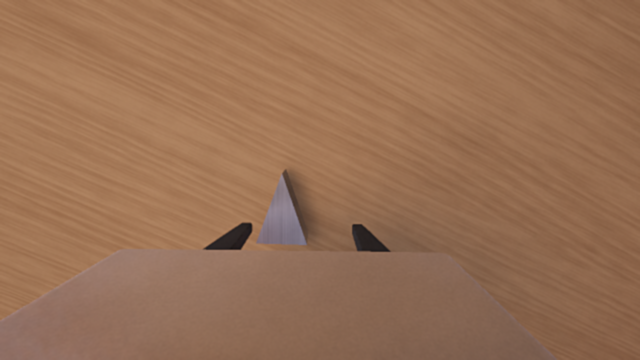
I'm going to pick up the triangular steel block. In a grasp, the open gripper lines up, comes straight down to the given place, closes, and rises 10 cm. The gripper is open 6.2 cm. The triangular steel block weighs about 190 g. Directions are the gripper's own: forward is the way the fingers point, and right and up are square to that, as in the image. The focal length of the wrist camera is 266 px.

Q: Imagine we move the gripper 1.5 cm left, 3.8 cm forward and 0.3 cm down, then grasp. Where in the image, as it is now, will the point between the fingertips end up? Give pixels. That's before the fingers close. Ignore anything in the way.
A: [285, 214]

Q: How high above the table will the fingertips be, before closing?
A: 1.5 cm

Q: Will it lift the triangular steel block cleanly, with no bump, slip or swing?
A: Yes.

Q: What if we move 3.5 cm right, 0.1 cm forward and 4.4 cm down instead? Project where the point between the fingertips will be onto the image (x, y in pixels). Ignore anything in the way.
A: [354, 291]

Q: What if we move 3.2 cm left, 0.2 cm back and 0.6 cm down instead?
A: [250, 236]
